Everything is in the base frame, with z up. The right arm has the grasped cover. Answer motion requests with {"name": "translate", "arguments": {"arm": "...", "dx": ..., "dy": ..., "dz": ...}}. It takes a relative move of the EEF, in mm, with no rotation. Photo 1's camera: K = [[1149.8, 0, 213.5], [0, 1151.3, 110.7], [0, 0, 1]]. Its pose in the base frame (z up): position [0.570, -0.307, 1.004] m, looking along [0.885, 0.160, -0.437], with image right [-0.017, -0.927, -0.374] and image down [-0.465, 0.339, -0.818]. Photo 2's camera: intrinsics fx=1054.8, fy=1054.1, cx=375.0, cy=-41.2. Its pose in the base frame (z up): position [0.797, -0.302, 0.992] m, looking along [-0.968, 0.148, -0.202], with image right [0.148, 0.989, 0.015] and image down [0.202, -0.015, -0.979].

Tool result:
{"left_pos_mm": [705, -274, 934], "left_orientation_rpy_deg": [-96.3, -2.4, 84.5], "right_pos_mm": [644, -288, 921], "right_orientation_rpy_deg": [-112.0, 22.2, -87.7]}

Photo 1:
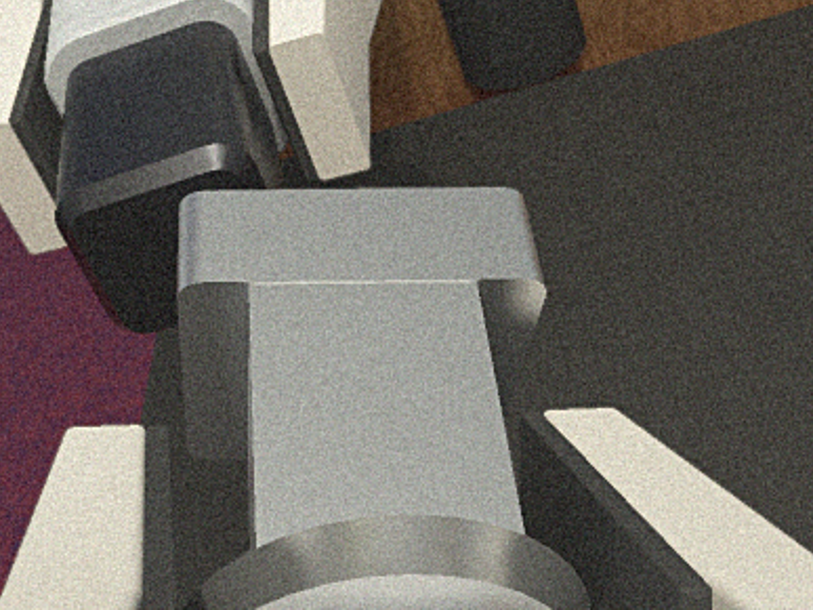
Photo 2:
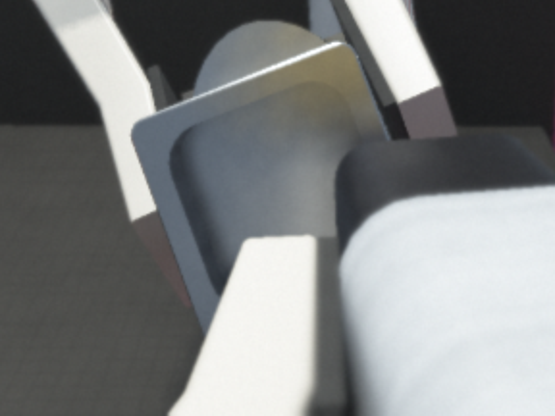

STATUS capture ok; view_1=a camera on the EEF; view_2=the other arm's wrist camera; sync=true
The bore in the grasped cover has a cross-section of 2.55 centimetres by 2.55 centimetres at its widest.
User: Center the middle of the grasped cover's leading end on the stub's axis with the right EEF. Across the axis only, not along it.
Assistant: {"name": "translate", "arguments": {"arm": "right", "dx": 0, "dy": 18, "dz": -1}}
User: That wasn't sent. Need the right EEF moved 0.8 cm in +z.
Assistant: {"name": "translate", "arguments": {"arm": "right", "dx": 0, "dy": 0, "dz": 8}}
